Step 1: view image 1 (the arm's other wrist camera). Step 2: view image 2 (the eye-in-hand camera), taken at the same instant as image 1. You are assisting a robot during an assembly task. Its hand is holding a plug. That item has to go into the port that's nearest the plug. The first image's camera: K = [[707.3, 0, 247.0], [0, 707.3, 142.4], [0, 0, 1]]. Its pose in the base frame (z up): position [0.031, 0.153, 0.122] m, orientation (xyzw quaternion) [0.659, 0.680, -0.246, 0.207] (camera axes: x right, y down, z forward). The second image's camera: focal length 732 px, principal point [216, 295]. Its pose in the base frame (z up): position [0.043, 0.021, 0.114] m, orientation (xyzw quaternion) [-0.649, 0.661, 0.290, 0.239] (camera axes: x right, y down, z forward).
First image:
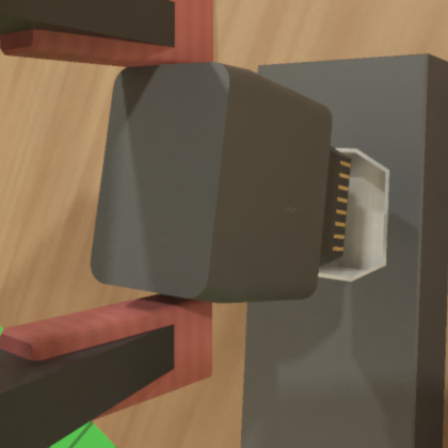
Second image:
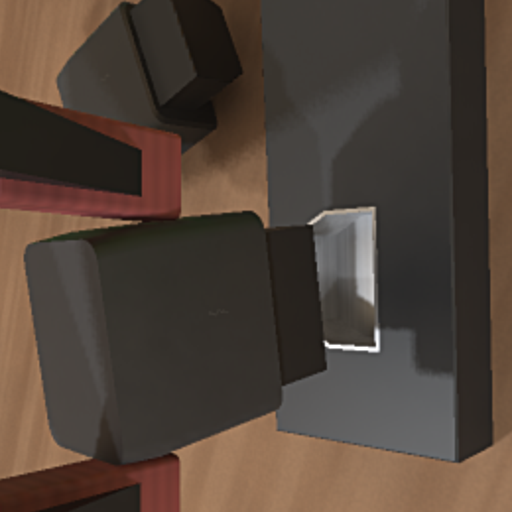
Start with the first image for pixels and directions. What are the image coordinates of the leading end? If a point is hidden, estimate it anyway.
[305, 204]

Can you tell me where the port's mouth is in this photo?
[345, 214]

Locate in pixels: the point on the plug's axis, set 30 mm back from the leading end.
[195, 182]

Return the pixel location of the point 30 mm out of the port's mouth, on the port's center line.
[240, 217]

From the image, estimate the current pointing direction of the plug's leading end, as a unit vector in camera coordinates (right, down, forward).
[0.53, 0.16, 0.83]

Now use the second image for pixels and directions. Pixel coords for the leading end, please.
[284, 296]

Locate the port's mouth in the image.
[334, 279]

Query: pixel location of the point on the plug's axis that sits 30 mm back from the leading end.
[123, 337]

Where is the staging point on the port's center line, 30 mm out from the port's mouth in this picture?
[208, 292]

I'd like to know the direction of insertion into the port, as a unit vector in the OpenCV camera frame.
[0.69, -0.07, 0.72]

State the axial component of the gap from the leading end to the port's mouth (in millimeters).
13 mm

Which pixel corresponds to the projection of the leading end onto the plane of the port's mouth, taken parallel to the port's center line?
[334, 290]

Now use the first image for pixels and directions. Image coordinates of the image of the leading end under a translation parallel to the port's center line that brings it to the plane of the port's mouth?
[346, 203]

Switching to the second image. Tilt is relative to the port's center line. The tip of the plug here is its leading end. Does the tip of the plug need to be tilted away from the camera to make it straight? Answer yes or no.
yes

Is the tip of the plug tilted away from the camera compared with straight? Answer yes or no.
no

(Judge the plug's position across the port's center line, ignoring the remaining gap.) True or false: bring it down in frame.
False

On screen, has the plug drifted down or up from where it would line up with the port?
Down

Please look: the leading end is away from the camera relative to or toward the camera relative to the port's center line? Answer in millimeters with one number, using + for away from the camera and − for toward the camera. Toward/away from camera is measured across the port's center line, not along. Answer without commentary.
0

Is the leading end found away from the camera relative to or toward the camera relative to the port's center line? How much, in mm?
0 mm

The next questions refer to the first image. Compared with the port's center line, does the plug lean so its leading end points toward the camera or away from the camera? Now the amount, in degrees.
Away, 5°

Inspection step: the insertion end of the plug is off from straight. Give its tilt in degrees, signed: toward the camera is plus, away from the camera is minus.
-5°
